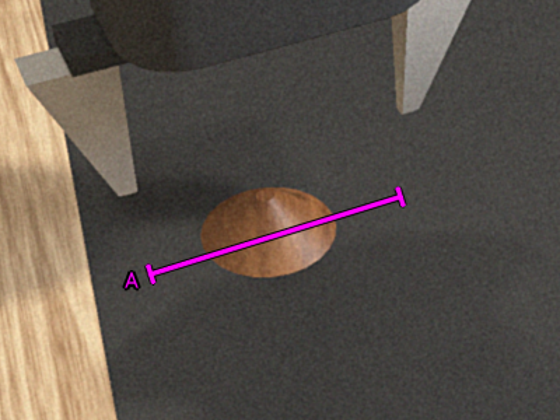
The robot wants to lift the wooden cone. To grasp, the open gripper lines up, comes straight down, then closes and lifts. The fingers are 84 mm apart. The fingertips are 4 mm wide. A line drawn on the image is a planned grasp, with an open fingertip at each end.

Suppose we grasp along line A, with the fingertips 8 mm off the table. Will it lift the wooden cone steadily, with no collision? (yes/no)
no
